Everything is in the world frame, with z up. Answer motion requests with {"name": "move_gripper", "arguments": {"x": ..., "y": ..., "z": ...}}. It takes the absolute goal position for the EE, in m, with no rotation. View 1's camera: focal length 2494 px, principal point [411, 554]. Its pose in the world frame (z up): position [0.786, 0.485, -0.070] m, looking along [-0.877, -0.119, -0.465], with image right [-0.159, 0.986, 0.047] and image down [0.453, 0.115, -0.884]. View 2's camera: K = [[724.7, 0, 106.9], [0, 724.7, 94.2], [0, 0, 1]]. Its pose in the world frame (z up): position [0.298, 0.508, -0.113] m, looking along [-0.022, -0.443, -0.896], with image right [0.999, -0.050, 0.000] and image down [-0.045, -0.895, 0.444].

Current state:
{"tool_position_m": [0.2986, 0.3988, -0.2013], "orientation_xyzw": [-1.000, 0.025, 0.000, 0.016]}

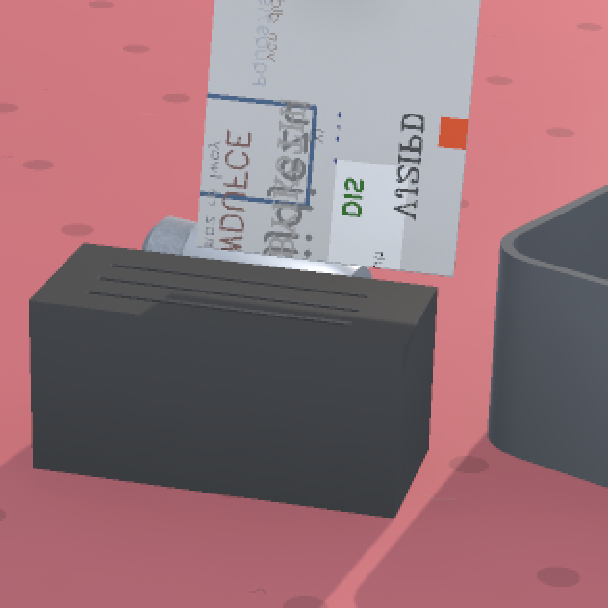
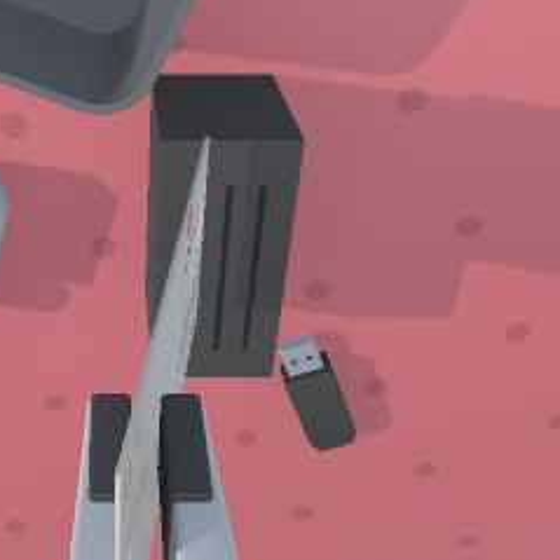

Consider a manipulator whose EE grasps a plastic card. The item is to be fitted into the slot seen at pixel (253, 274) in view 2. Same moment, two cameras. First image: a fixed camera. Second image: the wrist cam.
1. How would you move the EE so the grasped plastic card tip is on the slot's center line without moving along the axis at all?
{"name": "move_gripper", "arguments": {"x": 0.3132, "y": 0.3799, "z": -0.2013}}
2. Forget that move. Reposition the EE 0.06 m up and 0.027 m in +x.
{"name": "move_gripper", "arguments": {"x": 0.3256, "y": 0.3988, "z": -0.1413}}
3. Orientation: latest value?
[-1.000, 0.025, 0.000, 0.016]
